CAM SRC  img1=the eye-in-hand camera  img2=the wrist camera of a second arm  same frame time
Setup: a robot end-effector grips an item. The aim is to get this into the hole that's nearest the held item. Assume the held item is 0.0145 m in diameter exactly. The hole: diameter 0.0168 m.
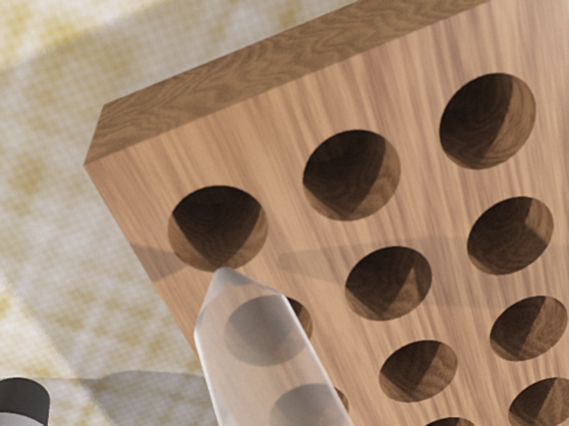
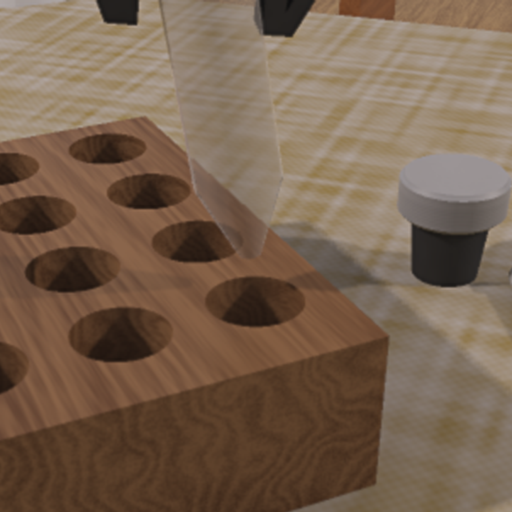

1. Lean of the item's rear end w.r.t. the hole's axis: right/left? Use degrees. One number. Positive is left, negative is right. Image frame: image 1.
-9
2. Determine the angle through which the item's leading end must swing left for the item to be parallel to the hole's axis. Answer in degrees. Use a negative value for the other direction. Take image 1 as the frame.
-9
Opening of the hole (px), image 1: [218, 230]
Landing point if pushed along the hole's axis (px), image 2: [250, 285]
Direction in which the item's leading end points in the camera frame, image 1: [-0.30, -0.46, 0.83]
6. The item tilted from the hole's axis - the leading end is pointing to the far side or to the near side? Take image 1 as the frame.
Near side
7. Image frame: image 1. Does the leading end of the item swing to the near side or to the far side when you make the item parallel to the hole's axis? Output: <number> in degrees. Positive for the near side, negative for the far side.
-2
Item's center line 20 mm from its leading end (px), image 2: [231, 141]
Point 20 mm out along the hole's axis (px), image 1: [227, 301]
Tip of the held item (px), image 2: [250, 253]
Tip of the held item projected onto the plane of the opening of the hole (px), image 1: [221, 256]
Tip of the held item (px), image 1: [224, 276]
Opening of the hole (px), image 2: [255, 300]
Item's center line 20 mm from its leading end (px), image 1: [257, 357]
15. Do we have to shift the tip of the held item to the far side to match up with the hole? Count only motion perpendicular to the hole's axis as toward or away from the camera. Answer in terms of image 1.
No
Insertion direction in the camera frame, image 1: [-0.16, -0.46, 0.87]
